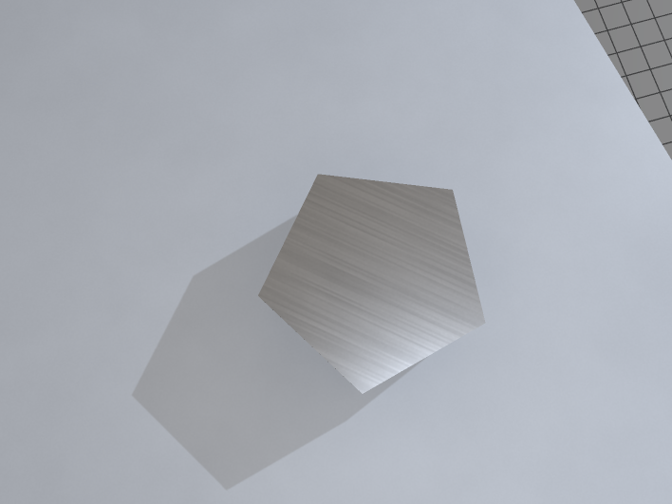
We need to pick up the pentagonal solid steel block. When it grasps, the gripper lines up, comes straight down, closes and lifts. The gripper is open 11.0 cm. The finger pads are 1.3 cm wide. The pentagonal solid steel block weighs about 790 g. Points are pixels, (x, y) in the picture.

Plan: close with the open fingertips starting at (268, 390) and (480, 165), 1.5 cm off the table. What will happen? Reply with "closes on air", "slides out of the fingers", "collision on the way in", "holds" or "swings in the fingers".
holds
